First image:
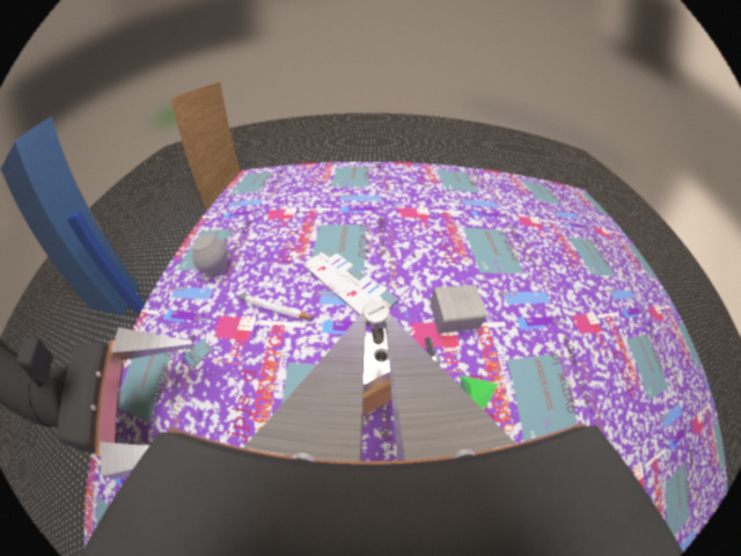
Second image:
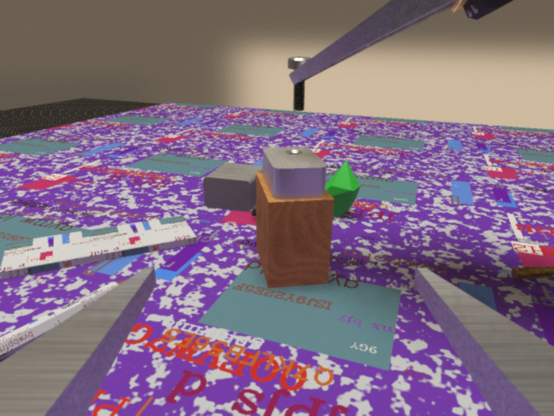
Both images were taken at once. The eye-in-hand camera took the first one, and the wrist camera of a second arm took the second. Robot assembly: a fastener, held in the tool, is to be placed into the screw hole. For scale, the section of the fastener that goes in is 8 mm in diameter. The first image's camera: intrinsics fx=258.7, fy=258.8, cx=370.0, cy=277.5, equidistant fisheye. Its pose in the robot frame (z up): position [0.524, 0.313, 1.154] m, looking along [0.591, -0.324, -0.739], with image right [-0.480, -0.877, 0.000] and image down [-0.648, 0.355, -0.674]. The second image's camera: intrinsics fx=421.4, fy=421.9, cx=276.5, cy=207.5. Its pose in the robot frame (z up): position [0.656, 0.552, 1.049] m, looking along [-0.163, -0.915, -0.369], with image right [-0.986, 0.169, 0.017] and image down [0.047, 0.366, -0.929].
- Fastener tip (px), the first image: (378, 339)
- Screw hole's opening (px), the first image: (381, 355)
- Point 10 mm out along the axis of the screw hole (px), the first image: (381, 349)
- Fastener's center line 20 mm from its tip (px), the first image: (377, 323)
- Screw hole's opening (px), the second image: (293, 152)
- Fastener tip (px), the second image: (298, 109)
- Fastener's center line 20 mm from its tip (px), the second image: (299, 79)
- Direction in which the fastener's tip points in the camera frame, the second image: [0.00, 0.91, 0.42]
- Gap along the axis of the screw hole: 30.2 mm
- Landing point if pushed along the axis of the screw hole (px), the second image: (297, 153)
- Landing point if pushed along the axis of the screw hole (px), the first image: (377, 359)
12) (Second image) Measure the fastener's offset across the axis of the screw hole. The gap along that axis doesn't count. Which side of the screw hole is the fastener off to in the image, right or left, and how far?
Right, 2.3 mm
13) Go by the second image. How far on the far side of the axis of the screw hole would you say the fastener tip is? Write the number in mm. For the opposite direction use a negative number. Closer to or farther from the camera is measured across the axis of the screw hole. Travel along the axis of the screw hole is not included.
-3.8
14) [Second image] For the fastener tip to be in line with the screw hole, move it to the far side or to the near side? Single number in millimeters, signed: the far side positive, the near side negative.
3.8
